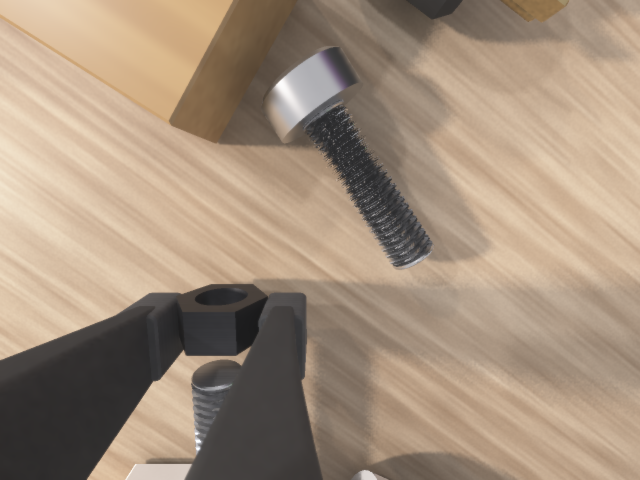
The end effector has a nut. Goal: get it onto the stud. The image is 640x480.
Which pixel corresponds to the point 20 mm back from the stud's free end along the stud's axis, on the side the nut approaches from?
x=213, y=289
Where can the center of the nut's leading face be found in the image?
x=223, y=335
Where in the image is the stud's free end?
x=217, y=372
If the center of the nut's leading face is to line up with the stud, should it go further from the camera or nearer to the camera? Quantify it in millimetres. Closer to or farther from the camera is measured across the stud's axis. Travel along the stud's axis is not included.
nearer, 5.3 mm
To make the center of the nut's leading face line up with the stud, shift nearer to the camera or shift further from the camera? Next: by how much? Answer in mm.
nearer, 5.3 mm
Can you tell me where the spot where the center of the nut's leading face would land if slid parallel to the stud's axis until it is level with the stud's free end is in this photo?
x=225, y=359
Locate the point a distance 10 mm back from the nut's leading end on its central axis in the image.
x=221, y=296
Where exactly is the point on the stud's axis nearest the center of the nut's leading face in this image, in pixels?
x=216, y=347
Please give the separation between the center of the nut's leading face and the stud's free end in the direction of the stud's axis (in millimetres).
6.2 mm
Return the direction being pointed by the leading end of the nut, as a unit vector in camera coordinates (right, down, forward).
[0.00, 0.99, 0.16]
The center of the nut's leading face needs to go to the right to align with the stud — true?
no
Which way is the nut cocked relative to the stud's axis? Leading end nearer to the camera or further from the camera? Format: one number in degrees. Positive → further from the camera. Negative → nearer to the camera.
0
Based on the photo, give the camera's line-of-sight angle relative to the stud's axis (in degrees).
59°
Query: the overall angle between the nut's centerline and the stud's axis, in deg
0°
